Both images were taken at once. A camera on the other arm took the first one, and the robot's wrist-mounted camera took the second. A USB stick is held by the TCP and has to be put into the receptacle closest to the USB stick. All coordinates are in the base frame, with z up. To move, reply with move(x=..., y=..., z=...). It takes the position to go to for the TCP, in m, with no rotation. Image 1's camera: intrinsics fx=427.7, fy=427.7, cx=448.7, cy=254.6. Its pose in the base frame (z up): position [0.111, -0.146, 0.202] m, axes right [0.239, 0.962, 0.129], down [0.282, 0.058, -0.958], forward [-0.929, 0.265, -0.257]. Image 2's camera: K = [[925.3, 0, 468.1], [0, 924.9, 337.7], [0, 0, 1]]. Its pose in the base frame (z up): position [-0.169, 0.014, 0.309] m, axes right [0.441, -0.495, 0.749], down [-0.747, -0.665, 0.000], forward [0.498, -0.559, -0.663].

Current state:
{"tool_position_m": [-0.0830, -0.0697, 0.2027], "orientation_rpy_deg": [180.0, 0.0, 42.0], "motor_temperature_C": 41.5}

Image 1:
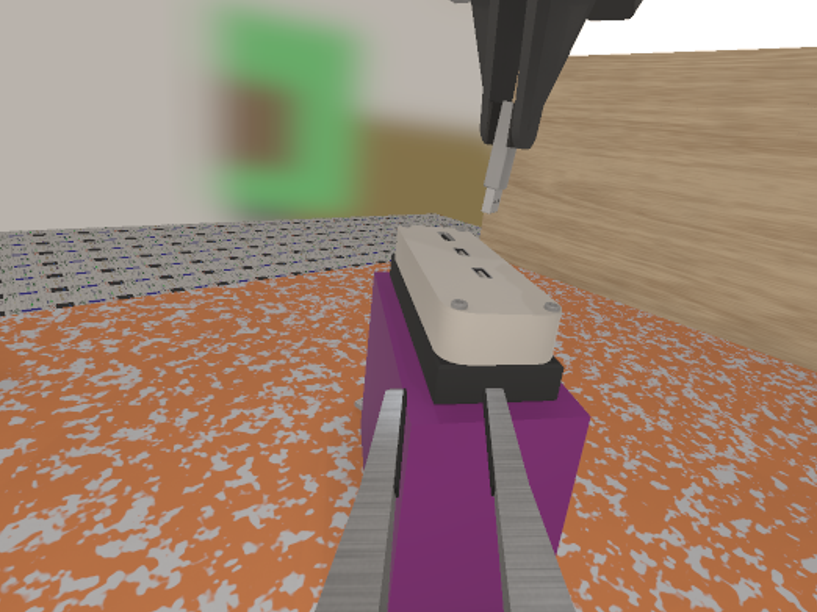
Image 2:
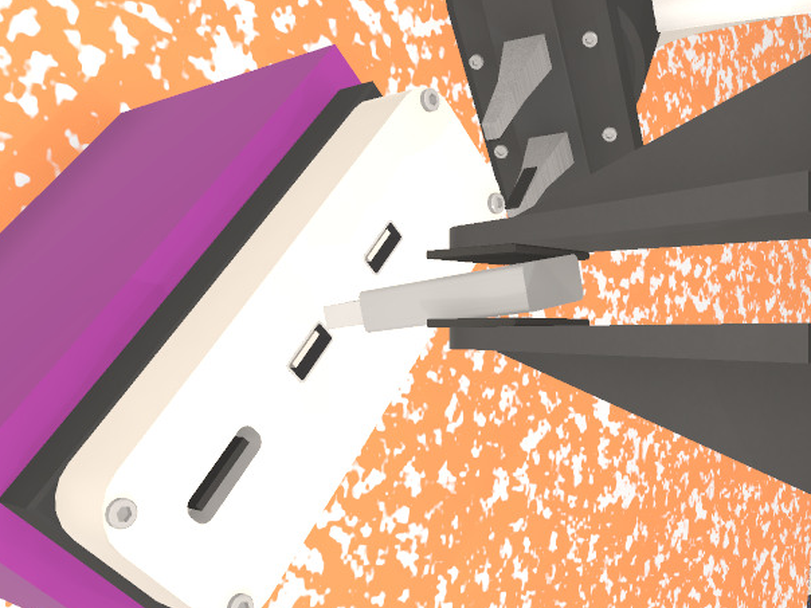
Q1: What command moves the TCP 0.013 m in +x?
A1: move(x=-0.0700, y=-0.0697, z=0.2027)
